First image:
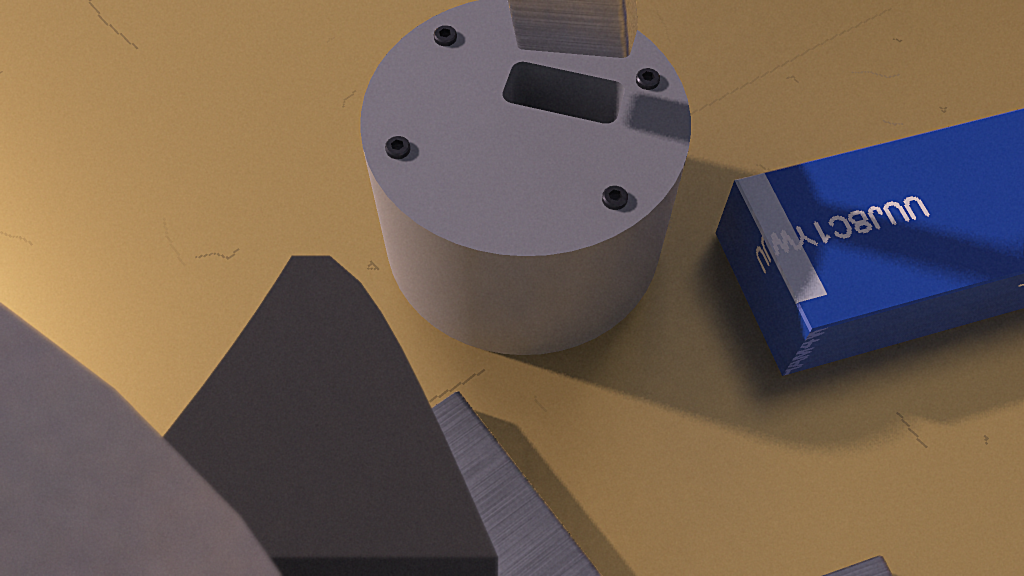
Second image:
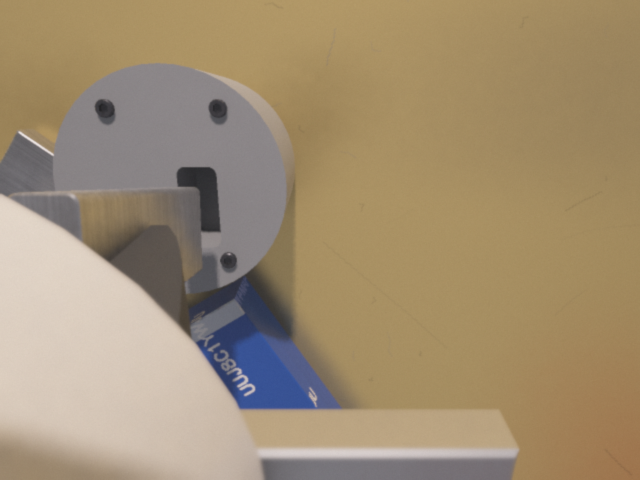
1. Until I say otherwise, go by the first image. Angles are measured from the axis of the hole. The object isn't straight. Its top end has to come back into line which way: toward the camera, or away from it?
toward
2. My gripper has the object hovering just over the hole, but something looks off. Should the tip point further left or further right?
Further left.
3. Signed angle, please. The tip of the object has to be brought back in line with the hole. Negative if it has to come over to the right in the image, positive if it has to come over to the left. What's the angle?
10°
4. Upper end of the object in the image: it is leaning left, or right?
left
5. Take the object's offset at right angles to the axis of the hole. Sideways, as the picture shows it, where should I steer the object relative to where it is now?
Further left
